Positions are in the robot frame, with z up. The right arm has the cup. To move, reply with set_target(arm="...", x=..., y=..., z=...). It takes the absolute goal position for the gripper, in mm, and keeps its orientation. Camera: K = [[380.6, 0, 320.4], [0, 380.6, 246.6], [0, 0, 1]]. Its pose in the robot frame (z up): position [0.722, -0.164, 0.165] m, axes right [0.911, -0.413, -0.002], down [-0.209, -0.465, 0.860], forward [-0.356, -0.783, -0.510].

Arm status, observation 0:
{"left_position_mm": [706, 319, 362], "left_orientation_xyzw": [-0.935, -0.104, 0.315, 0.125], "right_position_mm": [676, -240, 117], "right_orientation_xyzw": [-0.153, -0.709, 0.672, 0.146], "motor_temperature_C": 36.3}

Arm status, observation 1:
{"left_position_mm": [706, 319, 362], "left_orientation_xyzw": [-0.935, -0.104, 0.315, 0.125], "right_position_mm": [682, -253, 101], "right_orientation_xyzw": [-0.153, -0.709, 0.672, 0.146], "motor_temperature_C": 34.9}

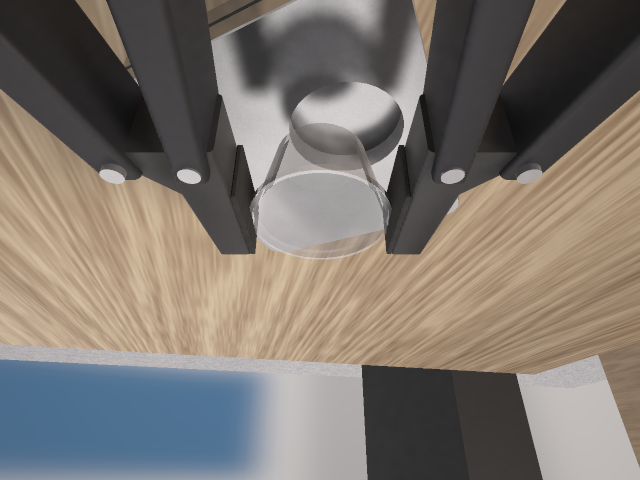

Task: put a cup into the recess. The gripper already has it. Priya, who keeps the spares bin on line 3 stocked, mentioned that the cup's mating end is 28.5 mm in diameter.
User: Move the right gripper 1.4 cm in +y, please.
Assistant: set_target(arm="right", x=682, y=-239, z=101)

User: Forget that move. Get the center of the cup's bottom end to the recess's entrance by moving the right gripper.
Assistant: set_target(arm="right", x=690, y=-256, z=89)
